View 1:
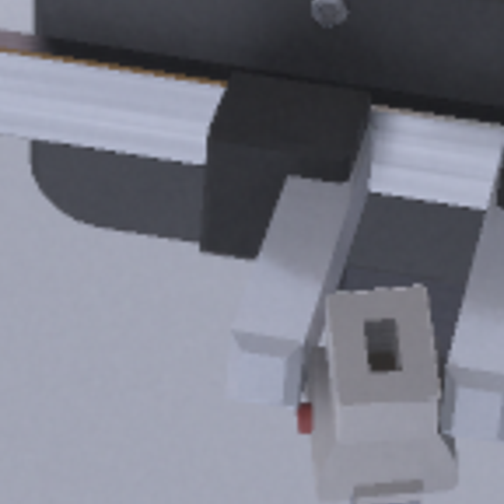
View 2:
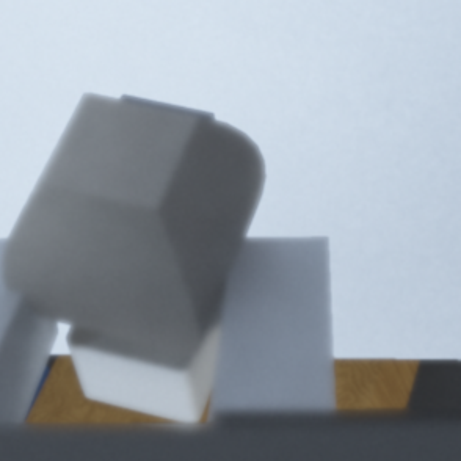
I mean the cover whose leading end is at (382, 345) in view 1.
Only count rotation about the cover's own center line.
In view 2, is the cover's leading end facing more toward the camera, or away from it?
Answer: Away
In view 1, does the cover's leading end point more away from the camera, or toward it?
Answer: Toward
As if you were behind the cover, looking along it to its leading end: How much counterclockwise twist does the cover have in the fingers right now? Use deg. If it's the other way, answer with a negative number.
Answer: -17
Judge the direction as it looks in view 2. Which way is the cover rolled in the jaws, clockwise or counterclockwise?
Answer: Clockwise
